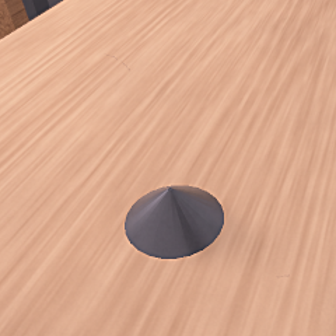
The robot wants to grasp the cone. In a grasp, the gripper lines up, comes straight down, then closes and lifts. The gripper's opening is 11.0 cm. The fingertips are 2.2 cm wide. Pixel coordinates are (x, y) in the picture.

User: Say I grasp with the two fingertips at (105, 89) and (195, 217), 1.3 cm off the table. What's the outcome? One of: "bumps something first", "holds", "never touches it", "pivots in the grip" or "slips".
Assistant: slips
